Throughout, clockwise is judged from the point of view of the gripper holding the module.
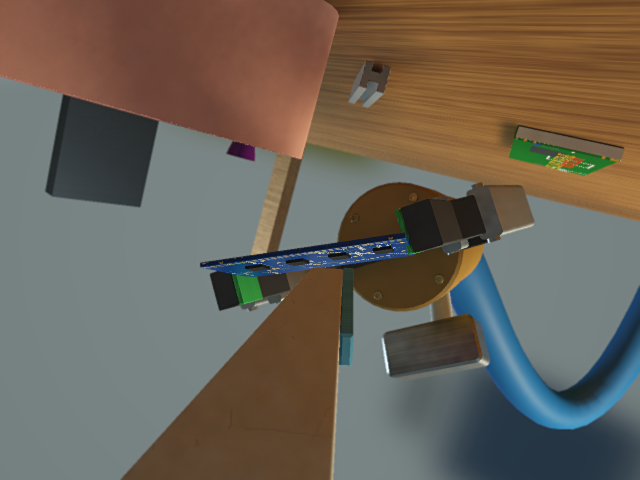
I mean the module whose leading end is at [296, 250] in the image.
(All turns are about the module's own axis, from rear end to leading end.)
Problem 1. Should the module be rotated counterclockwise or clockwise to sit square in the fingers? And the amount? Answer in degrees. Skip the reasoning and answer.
Clockwise, 7.2°
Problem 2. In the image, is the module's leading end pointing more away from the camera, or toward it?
Toward
